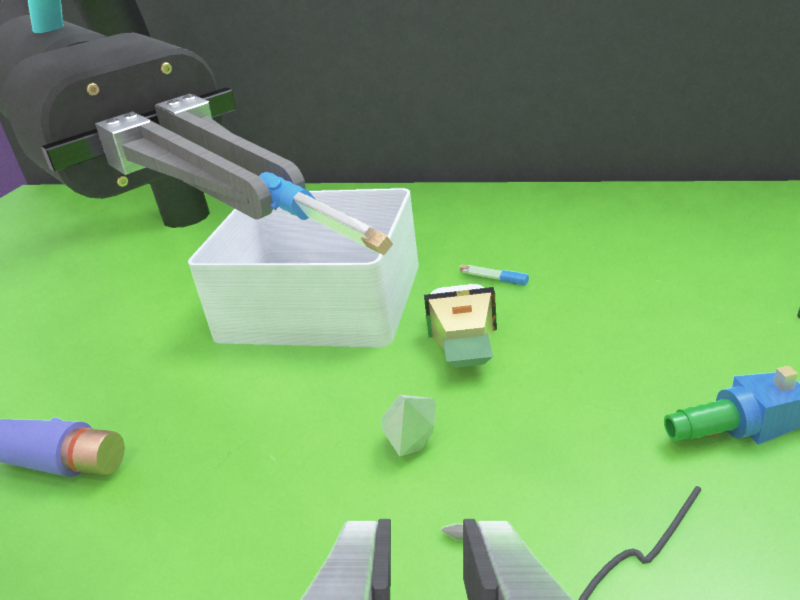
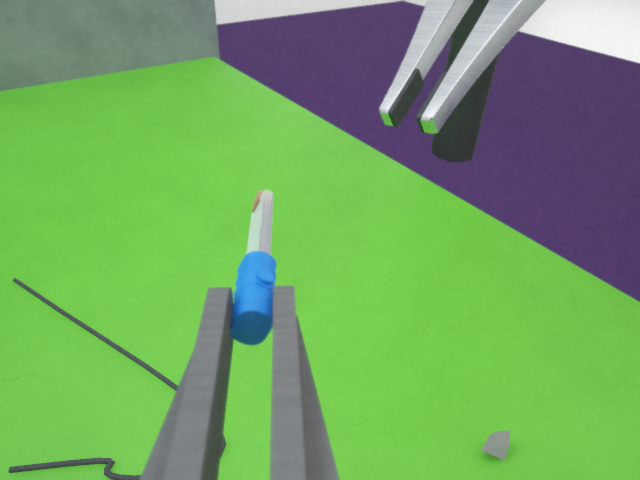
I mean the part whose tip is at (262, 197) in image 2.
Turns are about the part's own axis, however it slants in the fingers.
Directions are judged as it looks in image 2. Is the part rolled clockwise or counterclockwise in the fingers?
Clockwise
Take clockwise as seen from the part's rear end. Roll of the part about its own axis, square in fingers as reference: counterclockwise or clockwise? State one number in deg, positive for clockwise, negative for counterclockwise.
28
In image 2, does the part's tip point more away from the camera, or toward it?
Away
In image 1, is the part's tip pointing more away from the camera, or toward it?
Toward
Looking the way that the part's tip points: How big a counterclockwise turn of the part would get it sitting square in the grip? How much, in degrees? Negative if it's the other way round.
28
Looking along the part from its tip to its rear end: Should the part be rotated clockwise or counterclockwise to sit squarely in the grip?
Clockwise
